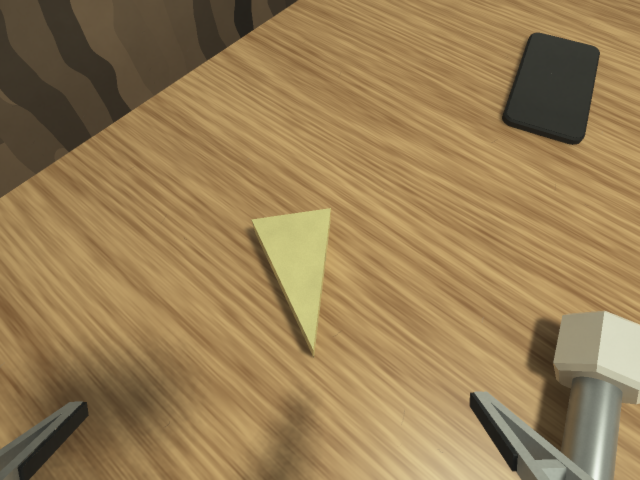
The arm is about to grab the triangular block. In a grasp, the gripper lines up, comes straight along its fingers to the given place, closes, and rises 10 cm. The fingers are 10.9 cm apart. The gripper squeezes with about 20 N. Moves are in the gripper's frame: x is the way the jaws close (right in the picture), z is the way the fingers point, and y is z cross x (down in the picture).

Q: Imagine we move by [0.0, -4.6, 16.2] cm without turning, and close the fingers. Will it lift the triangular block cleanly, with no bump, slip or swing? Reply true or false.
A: false

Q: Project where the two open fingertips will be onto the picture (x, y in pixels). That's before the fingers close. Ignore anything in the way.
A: [216, 201] and [379, 198]

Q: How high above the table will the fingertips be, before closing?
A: 4.7 cm
